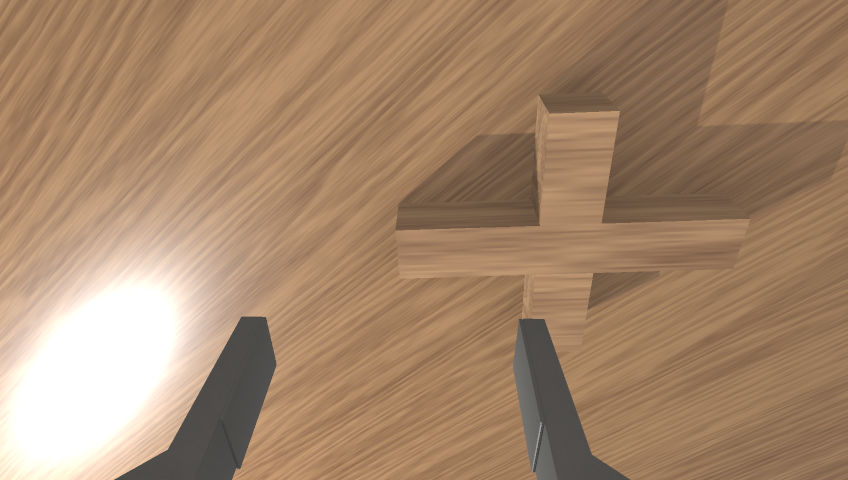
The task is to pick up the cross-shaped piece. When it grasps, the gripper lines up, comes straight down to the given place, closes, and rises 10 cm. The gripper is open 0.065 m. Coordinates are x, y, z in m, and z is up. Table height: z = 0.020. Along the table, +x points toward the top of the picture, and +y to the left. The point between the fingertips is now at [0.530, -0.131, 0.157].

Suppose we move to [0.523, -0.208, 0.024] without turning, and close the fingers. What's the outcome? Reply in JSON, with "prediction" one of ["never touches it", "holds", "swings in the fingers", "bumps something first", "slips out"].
{"prediction": "holds"}
